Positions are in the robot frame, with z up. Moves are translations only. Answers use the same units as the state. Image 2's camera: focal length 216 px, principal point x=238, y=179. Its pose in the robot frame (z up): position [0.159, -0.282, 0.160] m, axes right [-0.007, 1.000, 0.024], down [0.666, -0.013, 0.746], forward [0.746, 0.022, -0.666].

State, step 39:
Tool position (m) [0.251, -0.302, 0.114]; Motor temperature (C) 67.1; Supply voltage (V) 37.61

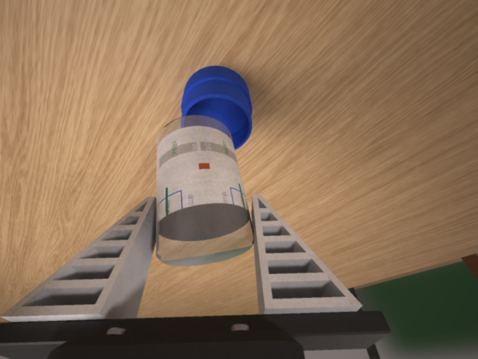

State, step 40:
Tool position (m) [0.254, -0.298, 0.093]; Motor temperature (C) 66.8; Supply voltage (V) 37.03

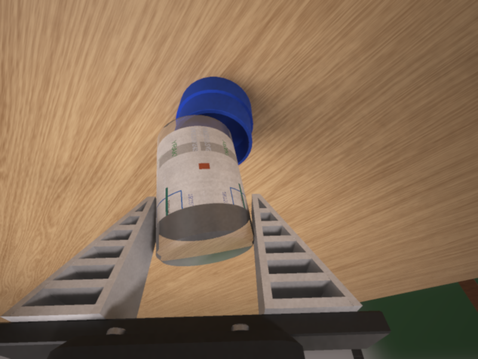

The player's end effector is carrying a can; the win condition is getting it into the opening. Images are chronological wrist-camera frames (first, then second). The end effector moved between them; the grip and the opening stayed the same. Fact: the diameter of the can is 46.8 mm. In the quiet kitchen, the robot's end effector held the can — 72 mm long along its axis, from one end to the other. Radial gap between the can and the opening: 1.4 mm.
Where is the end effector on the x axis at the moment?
0.254 m
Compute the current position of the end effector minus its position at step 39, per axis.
[0.003, 0.004, -0.021]
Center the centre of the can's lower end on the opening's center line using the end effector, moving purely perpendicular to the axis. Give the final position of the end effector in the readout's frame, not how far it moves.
[0.262, -0.287, 0.093]
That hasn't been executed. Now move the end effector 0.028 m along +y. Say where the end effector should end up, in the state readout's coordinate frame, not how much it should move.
[0.254, -0.270, 0.093]
